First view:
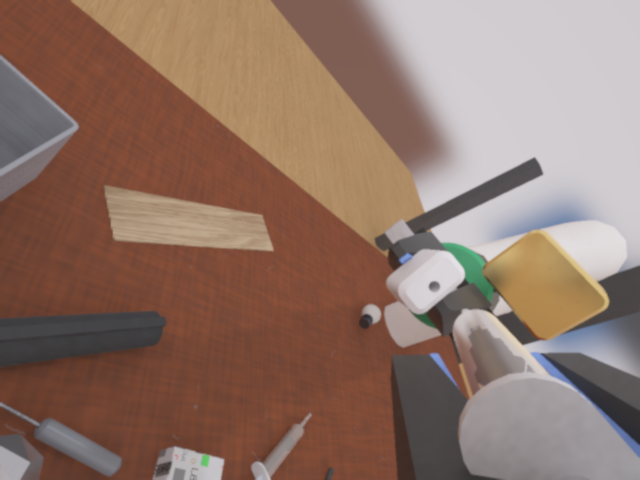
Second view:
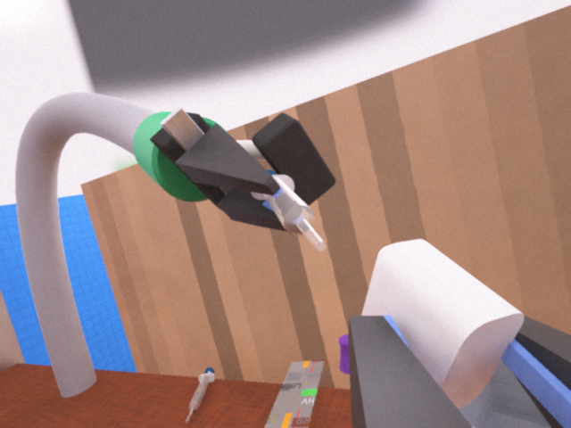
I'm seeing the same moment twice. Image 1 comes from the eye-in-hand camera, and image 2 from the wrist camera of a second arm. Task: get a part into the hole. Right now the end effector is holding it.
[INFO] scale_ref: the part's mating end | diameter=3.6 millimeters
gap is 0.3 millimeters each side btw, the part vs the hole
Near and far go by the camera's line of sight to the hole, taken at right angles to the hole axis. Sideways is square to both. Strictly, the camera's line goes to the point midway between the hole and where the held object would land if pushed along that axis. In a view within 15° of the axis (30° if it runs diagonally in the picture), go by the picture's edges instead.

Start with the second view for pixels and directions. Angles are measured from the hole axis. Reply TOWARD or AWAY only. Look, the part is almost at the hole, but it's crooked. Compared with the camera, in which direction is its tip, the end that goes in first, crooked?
TOWARD

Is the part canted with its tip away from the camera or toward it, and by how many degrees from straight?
Tip toward the camera, 16°

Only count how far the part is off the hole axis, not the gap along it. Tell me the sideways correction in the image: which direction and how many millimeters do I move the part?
Right, 6 mm
